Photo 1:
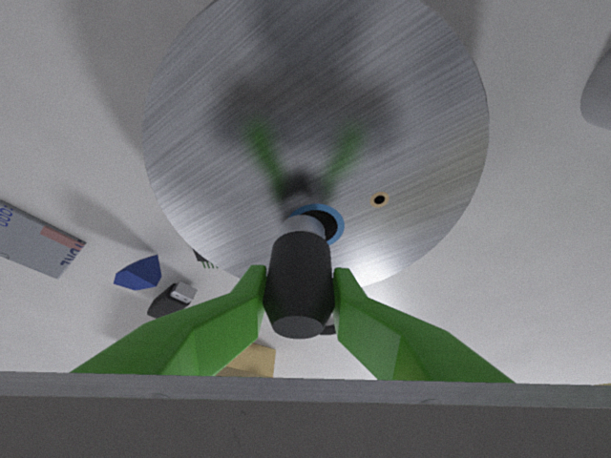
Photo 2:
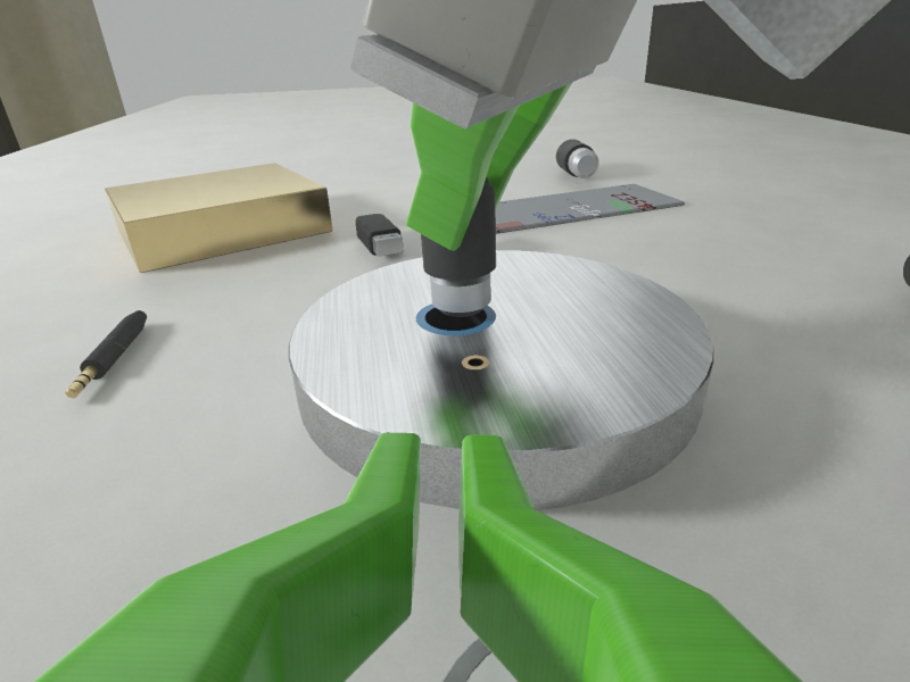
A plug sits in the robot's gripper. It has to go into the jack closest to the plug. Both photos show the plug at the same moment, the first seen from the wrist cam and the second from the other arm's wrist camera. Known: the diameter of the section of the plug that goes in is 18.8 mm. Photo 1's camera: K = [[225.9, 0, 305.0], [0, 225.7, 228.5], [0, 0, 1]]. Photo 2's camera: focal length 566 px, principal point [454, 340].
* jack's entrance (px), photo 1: [315, 227]
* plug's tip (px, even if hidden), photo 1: [302, 228]
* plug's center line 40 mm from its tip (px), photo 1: [298, 317]
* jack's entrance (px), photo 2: [455, 316]
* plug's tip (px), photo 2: [461, 308]
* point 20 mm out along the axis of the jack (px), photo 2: [453, 255]
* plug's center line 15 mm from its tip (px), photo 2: [459, 263]
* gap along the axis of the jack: 0.3 mm
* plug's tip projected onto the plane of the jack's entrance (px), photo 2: [461, 308]
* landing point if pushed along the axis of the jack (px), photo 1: [302, 227]
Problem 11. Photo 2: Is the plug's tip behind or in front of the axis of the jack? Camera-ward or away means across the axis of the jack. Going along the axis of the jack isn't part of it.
behind
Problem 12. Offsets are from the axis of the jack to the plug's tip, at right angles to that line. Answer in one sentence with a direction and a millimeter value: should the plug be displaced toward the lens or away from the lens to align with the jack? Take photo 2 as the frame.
It should be displaced 5.2 mm toward the lens.
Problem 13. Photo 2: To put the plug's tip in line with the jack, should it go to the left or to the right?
left
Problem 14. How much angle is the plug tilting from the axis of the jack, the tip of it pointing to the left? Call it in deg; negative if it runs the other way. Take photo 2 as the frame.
-1
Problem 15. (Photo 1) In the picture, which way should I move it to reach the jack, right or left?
right
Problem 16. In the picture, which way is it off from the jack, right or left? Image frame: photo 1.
left
